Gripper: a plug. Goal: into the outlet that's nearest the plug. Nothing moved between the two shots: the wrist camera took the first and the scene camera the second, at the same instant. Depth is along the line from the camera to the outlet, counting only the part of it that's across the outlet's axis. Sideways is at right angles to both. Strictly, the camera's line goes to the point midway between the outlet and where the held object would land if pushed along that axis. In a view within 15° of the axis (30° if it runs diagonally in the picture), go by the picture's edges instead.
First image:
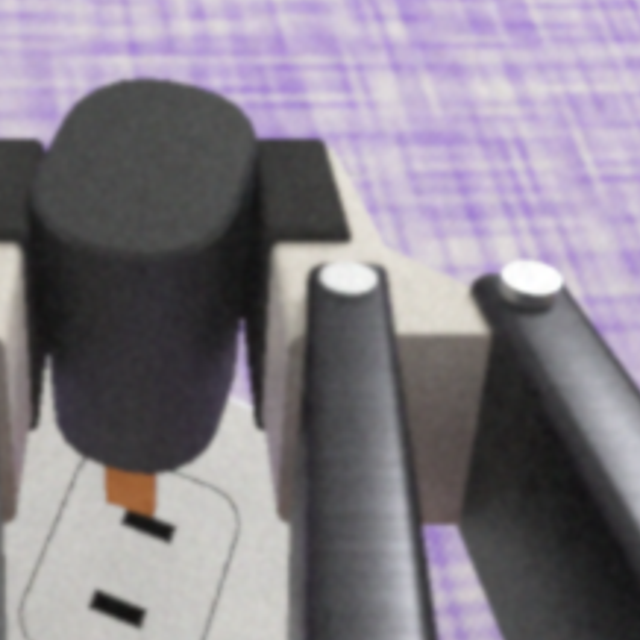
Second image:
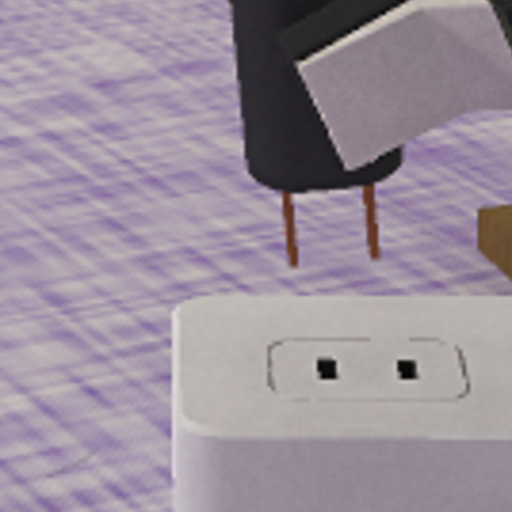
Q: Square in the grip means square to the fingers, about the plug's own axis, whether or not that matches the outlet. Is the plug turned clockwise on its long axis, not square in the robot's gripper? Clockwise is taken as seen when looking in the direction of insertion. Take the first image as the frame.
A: yes
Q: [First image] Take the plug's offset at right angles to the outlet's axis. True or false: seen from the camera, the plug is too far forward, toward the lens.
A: False
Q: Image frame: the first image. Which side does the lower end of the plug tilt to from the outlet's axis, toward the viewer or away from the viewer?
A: toward
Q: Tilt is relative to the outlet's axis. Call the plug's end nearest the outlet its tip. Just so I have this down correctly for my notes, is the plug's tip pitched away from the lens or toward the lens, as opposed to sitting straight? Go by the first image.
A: Toward
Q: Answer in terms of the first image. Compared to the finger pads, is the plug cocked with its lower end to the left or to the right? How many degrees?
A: 0°
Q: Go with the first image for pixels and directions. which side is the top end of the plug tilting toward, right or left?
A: left
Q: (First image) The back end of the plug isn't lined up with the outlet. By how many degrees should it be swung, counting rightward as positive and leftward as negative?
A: +12°
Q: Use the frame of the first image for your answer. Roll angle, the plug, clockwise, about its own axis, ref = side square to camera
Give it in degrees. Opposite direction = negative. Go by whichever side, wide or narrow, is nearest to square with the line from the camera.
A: 17
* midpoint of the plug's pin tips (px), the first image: (146, 463)
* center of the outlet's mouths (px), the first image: (133, 566)
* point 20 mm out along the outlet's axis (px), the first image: (157, 516)
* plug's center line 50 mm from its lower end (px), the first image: (146, 194)
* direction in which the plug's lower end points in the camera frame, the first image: [0.00, 0.68, 0.73]
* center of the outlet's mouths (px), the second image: (367, 369)
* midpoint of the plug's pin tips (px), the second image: (333, 254)
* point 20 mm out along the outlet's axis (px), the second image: (368, 250)
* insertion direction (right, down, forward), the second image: [0.01, 0.98, 0.18]
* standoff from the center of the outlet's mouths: 0.0208 m
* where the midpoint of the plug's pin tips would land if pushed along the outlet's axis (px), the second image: (332, 378)
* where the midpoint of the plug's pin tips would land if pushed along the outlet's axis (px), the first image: (123, 519)
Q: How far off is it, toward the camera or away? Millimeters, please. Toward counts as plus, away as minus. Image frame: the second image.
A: +4.0 mm
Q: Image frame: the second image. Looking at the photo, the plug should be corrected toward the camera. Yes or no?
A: No
